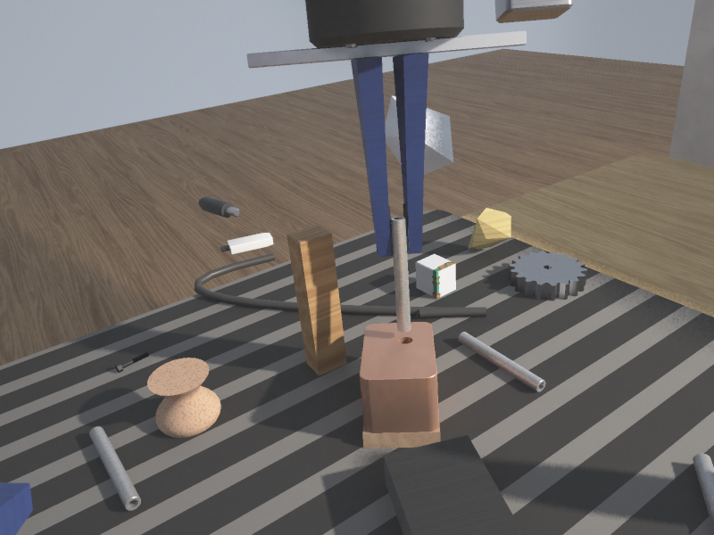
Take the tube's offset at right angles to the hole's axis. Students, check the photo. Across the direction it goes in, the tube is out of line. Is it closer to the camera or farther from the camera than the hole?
Farther
